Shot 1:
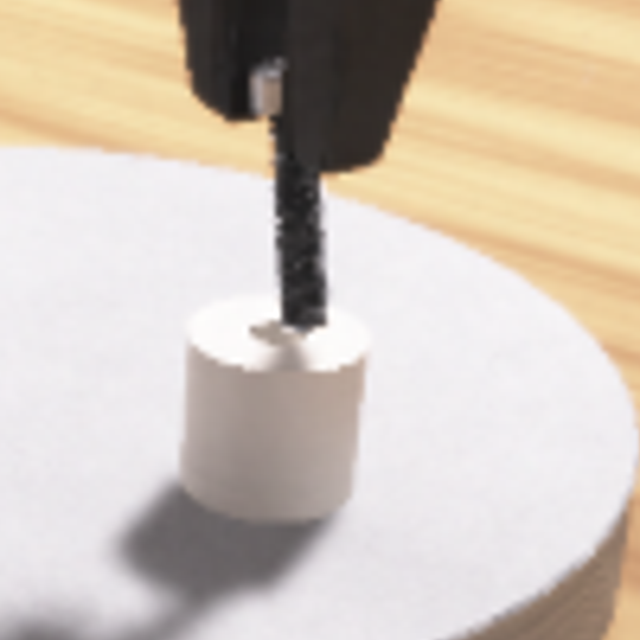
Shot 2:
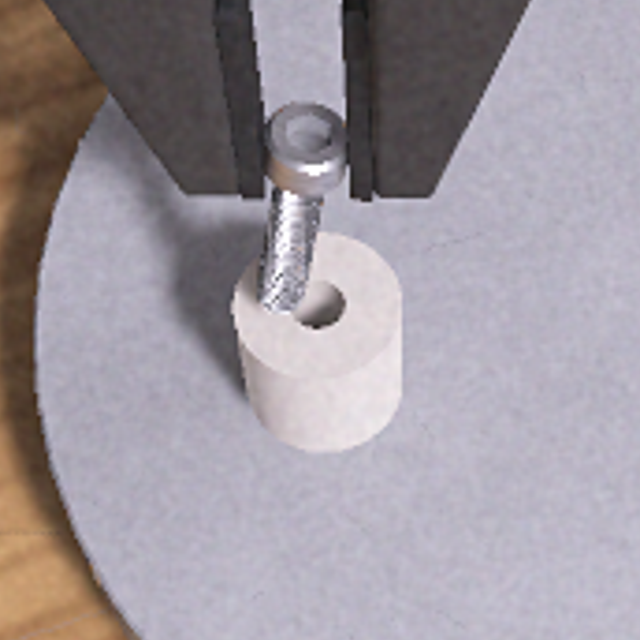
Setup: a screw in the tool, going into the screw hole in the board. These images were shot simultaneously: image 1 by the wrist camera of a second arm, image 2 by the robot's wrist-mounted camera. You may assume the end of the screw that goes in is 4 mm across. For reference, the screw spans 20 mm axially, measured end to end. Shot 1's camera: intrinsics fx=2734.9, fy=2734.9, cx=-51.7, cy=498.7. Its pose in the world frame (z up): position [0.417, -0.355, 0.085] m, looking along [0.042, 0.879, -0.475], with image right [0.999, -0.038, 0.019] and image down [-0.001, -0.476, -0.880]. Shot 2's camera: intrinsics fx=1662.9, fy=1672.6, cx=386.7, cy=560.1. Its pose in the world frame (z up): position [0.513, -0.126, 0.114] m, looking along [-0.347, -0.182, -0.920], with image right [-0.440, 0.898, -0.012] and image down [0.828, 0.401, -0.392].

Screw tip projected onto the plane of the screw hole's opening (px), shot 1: (302,347)
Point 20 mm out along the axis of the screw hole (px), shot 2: (303,153)
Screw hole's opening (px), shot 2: (317,304)
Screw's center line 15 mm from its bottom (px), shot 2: (301,178)
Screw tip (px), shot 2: (279,294)
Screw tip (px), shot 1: (304,324)
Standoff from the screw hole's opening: 1.9 mm
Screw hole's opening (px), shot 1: (278,333)
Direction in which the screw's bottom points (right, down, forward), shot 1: [0.09, 0.93, 0.35]
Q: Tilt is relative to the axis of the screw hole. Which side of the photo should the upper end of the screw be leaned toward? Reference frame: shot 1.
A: The right.
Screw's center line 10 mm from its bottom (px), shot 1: (298,197)
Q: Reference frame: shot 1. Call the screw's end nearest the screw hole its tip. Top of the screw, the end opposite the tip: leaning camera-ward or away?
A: Away
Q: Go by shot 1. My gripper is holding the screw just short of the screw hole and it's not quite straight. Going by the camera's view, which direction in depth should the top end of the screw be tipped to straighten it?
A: Toward the camera
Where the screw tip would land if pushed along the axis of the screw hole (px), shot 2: (281,306)
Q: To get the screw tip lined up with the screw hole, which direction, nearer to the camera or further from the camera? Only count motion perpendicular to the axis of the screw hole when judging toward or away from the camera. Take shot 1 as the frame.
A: Further
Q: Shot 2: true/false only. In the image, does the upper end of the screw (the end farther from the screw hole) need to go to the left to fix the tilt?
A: true
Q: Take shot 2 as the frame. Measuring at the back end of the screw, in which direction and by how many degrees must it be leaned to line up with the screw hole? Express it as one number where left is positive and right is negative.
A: +10°
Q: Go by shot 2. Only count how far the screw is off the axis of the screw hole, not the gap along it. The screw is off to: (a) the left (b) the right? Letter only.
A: a
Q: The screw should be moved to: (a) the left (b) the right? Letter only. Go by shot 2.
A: b
